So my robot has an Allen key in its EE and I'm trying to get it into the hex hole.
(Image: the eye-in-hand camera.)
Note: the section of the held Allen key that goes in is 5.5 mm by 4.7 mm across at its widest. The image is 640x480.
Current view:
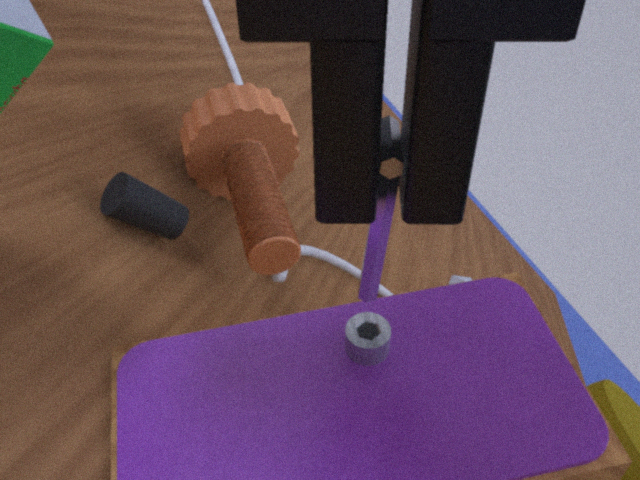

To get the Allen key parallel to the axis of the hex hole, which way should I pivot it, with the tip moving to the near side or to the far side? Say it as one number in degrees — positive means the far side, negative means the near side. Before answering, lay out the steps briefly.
If it were straight, the Allen key would be seen about 41° from end-on
It's seen about 45° from end-on
Its rear end leans 45 - 41 = 4° to the far side, so its tip points to the near side
So: +4
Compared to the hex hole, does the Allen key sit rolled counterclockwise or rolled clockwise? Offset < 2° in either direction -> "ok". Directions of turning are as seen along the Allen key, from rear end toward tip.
Clockwise
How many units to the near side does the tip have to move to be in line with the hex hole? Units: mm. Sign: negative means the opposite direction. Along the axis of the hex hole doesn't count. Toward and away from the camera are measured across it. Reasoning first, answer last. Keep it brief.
Tip at (367, 296), hex hole at (368, 329)
Gap along the axis ≈ 7.8 mm
Pushed straight in, it lands at (366, 315)
Its miss has a component of 14.4 px to the far side
Scale that way ≈ 2.99 px/mm
Offset = 14.4 / 2.99 = 4.8 mm
So: +4.8
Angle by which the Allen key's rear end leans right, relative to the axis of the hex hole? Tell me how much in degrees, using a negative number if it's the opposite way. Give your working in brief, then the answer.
Tip at (367, 296)
30 mm back along its center line: (383, 204)
If it were straight, that would be at (371, 208)
The difference has a component of 11.8 px right
At about 4.44 px/mm, that's 11.8 / 4.44 = 2.7 mm
Its rear end leans asin(2.7 / 30) = 5° that way, so its tip points left
So: +5
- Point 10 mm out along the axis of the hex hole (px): (369, 305)
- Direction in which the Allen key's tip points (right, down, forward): [-0.08, 0.75, 0.66]
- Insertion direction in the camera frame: [0.02, 0.72, 0.70]
